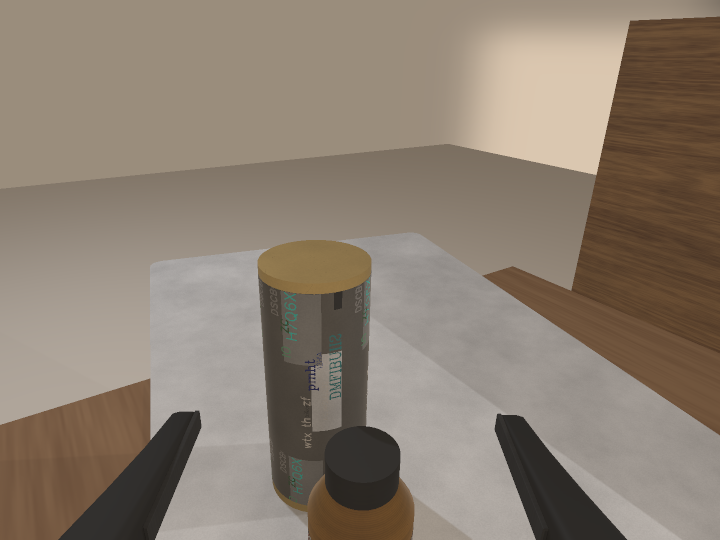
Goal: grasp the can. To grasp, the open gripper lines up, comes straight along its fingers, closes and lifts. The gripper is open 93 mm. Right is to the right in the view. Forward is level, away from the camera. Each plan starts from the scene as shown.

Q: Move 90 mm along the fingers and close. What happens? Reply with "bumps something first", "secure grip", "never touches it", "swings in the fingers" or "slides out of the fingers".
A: secure grip

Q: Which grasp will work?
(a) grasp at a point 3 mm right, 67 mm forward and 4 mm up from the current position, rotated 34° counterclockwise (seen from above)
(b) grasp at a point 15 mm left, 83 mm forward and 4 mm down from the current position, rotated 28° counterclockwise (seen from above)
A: (b)

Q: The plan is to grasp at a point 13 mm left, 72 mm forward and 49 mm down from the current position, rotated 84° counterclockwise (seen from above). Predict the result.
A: A finger hits the bottle on the way in.

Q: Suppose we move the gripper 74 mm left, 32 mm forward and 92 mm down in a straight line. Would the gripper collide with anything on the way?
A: Yes
